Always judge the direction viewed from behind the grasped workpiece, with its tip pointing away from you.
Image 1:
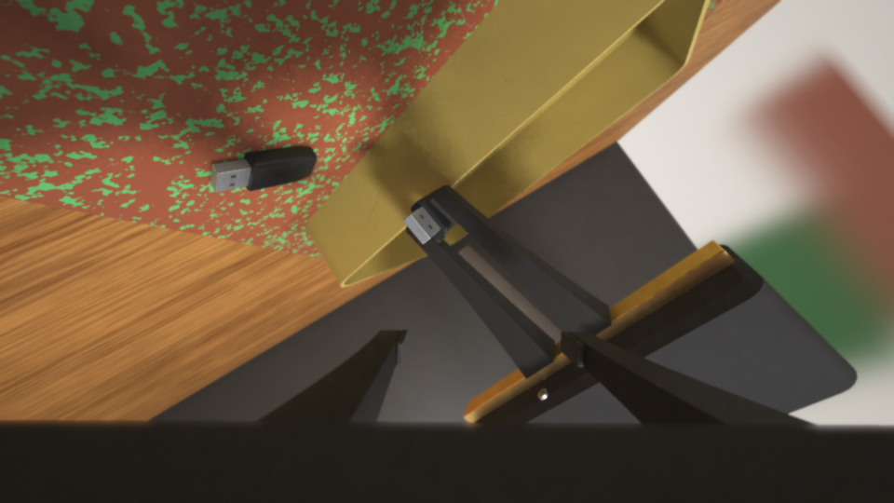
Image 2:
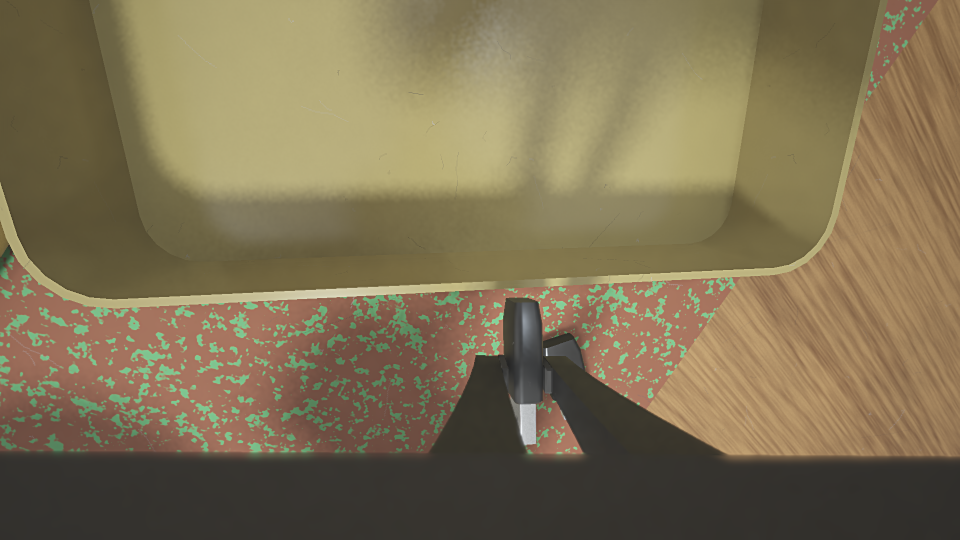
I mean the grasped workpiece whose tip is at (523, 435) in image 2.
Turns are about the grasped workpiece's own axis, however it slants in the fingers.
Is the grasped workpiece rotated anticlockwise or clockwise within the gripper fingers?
anticlockwise
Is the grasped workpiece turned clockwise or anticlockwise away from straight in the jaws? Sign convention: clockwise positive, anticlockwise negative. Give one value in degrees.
-7
